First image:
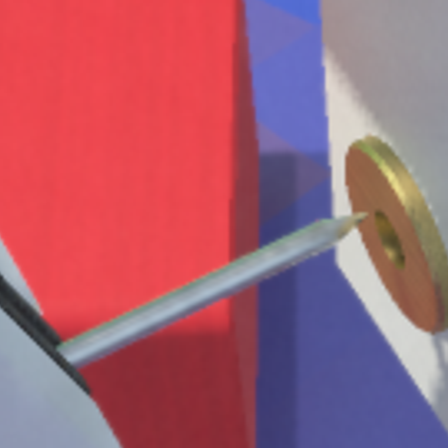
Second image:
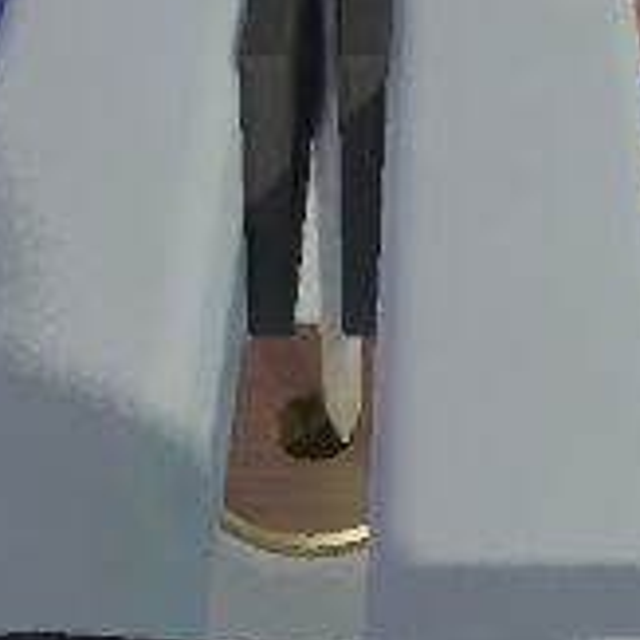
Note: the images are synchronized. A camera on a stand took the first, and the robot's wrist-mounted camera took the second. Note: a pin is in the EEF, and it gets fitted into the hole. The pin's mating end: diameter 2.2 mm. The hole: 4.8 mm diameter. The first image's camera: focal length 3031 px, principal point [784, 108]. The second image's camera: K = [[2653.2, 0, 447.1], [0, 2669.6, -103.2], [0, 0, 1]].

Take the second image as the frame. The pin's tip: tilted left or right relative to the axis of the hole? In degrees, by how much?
0°

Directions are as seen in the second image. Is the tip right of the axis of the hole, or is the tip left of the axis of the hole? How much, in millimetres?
right, 2 mm

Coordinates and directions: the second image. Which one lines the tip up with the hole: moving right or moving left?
left

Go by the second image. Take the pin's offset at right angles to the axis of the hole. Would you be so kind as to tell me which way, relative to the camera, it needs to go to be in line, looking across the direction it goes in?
Away from the camera

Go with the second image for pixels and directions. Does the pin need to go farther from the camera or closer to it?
Farther from the camera, by 2 mm.

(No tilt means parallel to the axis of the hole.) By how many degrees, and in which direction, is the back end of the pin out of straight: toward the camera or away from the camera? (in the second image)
5°, away from the camera
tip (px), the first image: [366, 214]
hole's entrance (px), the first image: [389, 240]
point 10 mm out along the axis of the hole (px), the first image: [266, 293]
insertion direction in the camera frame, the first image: [0.84, -0.37, 0.39]
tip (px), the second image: [344, 441]
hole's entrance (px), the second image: [314, 426]
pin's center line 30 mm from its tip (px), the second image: [331, 48]
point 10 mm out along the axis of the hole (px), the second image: [308, 318]
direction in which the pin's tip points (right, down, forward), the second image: [0.00, 0.78, 0.63]
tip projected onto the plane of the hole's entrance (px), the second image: [344, 450]
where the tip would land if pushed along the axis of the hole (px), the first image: [377, 209]

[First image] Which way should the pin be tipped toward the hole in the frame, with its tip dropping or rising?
dropping

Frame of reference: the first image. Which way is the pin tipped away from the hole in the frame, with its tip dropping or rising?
rising
